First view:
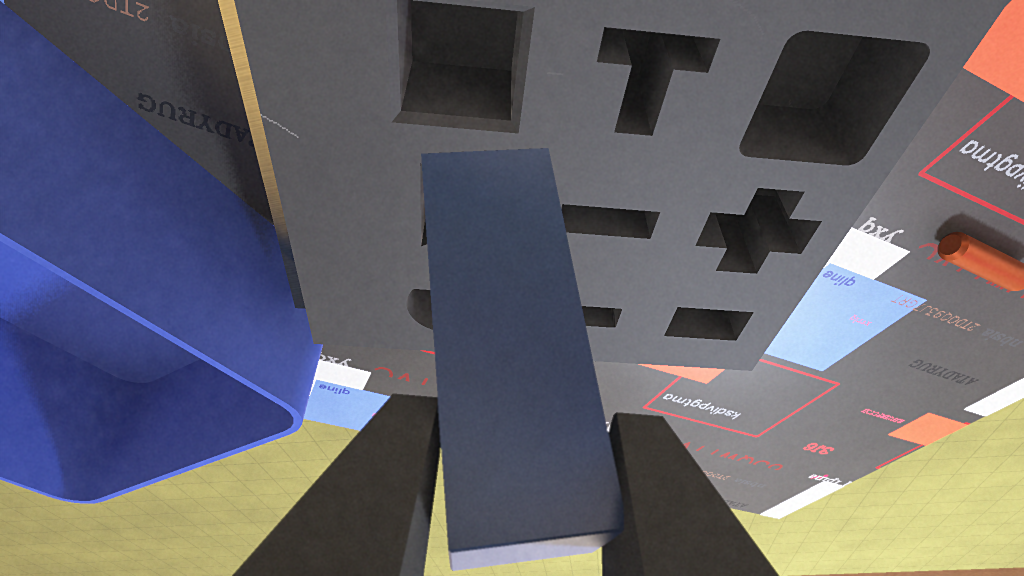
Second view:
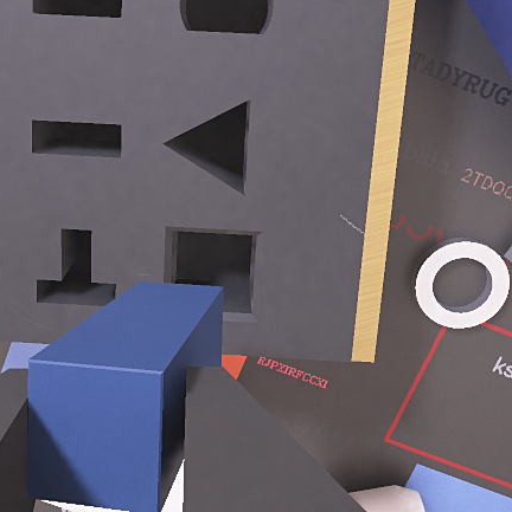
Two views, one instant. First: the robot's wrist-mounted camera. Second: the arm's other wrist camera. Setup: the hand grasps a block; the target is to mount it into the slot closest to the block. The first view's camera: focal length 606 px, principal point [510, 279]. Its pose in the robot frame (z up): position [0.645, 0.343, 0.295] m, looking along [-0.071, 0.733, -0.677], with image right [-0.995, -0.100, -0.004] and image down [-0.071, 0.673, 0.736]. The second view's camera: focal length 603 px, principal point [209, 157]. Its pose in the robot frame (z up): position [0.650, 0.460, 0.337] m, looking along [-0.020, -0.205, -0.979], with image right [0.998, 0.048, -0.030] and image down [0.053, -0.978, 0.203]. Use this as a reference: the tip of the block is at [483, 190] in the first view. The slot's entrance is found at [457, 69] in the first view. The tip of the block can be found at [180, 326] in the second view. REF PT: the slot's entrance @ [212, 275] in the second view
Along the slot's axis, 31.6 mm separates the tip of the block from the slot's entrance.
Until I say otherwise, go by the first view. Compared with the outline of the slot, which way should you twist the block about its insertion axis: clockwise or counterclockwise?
Twist it clockwise.

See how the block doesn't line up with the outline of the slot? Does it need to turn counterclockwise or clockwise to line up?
clockwise

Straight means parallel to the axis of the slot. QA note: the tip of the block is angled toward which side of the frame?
Left

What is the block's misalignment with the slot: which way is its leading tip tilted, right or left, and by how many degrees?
Left, 9 degrees

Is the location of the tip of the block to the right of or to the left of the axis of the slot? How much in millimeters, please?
right, 6 mm

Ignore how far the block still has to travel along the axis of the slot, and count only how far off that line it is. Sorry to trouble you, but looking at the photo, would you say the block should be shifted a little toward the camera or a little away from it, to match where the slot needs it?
toward

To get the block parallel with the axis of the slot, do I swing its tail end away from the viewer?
no
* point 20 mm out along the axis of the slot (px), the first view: [449, 131]
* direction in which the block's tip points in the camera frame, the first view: [-0.13, -0.86, 0.50]
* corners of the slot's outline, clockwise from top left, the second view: [171, 233], [257, 237], [251, 316], [168, 311]
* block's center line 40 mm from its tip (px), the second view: [117, 404]
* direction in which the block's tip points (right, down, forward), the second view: [0.17, 0.00, 0.99]
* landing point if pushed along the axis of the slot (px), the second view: [189, 267]
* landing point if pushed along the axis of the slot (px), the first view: [489, 81]

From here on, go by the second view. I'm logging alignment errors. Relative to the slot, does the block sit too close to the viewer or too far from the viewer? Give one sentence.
It sits too close to the viewer.

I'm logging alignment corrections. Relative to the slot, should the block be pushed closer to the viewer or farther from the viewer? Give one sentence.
It should be pushed farther from the viewer.

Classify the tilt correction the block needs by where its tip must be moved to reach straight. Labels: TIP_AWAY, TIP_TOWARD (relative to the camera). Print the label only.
TIP_TOWARD
